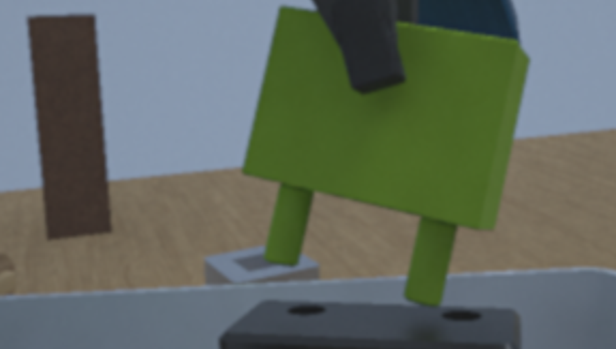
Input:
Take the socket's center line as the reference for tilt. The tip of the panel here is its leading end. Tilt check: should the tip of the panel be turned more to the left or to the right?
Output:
right

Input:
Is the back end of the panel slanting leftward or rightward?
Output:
It slants rightward.

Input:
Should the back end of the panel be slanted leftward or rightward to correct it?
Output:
It should be slanted leftward.

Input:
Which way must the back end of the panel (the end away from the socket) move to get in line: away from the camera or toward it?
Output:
Toward it

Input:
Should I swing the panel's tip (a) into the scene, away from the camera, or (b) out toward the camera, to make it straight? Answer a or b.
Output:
a

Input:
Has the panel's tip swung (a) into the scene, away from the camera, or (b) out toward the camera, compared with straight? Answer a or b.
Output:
b

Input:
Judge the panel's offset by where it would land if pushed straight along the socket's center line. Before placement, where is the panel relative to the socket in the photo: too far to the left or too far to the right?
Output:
It's too far to the left.

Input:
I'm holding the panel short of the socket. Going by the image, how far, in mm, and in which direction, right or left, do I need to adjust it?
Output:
6 mm, right

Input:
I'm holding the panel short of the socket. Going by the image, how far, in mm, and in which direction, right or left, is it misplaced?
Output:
6 mm, left
